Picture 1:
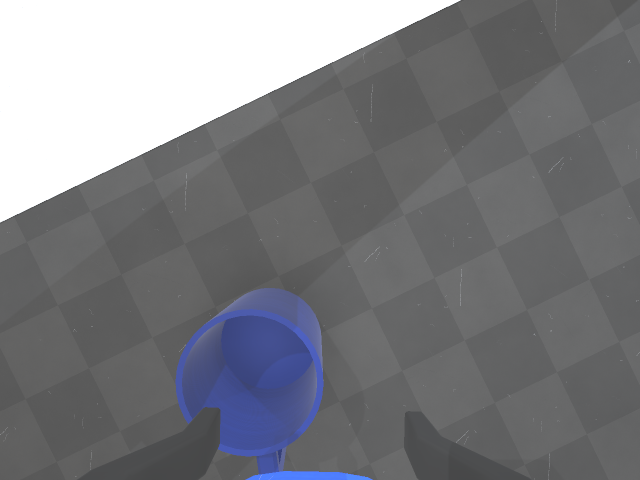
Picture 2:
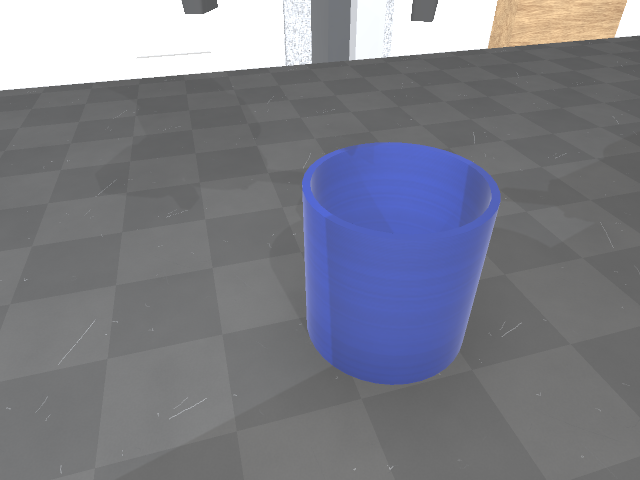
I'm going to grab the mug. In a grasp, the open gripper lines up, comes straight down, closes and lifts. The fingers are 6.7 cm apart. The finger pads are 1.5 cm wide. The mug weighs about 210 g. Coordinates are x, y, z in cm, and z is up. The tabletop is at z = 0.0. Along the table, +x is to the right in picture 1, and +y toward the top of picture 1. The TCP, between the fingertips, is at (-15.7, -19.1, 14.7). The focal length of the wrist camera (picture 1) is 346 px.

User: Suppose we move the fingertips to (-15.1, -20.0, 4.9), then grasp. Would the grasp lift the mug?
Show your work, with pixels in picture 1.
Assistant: Open fingertips: (272, 358) and (375, 360)
Their height above the table: 4.9 cm
Way in: clear.
The fingers overlap it by 3.3 cm from their tips.
Width at the pads: 0.4 cm
Once gripped, the pads press on it head-on.
Weight: about 210 g
Center of mass: (264, 362), 3.9 cm horizontally from the middle of where it's gripped
The pads can hold that.
Answer: Yes

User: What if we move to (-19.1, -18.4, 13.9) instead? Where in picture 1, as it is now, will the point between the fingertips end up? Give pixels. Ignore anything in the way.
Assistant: (223, 399)

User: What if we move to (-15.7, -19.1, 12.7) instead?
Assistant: (311, 402)

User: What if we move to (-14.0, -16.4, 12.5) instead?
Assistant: (352, 338)
